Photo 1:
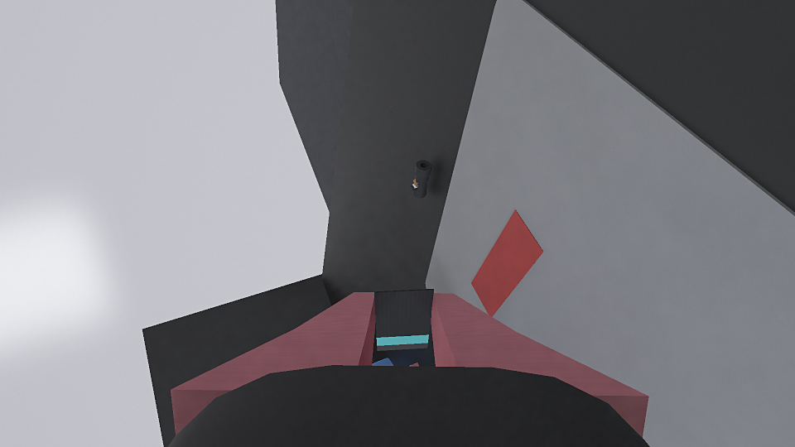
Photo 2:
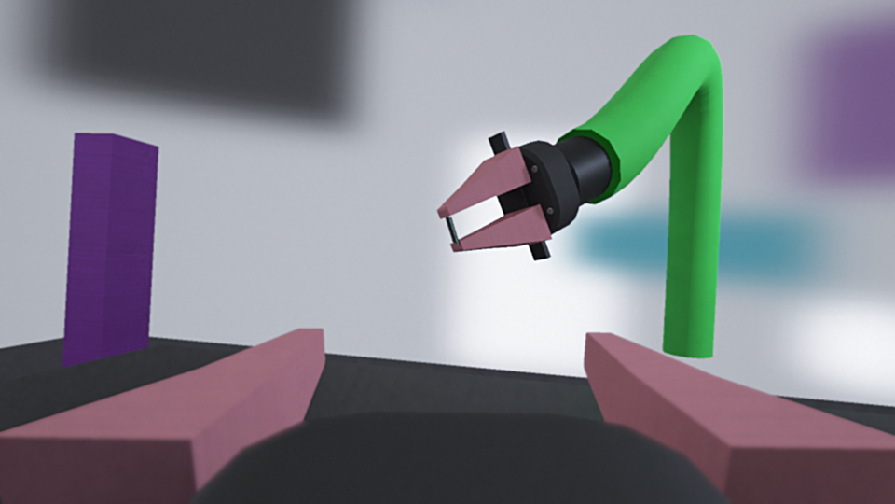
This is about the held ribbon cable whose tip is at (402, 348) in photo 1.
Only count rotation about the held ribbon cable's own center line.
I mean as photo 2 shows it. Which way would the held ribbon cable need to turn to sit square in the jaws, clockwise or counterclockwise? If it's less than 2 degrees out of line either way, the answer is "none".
counterclockwise
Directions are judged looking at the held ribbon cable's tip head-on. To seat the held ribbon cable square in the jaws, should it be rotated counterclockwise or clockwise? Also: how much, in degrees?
counterclockwise, 4 degrees
